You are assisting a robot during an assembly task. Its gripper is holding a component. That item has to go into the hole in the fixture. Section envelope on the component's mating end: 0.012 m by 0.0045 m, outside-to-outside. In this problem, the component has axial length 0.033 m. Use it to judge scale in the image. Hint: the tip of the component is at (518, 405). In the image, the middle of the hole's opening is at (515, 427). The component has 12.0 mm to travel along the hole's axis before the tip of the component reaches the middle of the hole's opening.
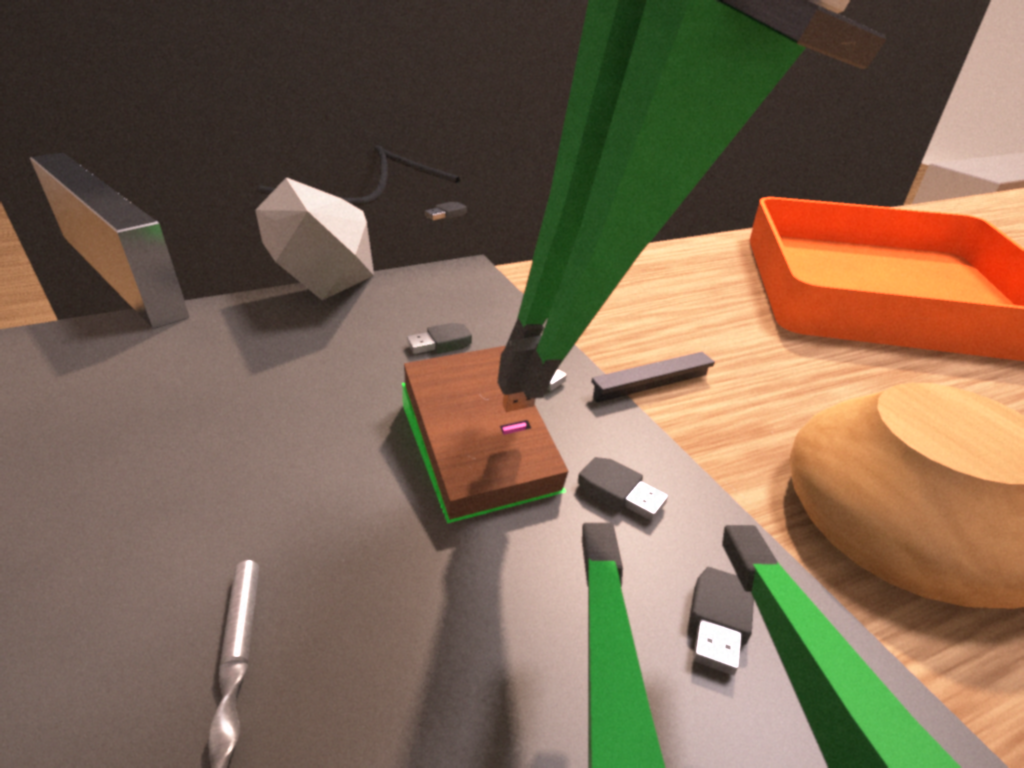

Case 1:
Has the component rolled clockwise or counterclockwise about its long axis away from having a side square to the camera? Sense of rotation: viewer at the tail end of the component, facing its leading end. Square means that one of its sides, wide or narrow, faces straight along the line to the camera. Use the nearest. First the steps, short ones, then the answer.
Across its leading end, its midline runs from (503, 408) to (532, 402)
Square to the camera, that would run from (503, 402) to (533, 408)
So it's rolled about 28° counterclockwise
=> counterclockwise
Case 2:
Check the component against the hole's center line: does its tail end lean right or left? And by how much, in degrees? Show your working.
Leading end at (518, 405)
30 mm back along its center line: (528, 349)
If it were straight, that would be at (528, 349)
The difference has a component of 0.0 px left
At about 2.84 px/mm, that's 0.0 / 2.84 = 0.0 mm
Its tail end leans asin(0.0 / 30) = 0° that way
=> 0°
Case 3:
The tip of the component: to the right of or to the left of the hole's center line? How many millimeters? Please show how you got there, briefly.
Leading end at (518, 405), hole at (515, 427)
Gap along the axis ≈ 12.0 mm
Pushed straight in, it lands at (514, 425)
Its miss has a component of 1.1 px left
Scale that way ≈ 2.48 px/mm
Offset = 1.1 / 2.48 = 0.4 mm
=> 0.4 mm left
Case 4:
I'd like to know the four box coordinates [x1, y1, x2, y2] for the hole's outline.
[499, 419, 532, 434]
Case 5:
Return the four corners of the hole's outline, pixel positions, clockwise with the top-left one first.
(499, 425), (527, 419), (532, 428), (503, 434)
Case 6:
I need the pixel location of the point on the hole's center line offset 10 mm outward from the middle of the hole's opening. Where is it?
(518, 410)
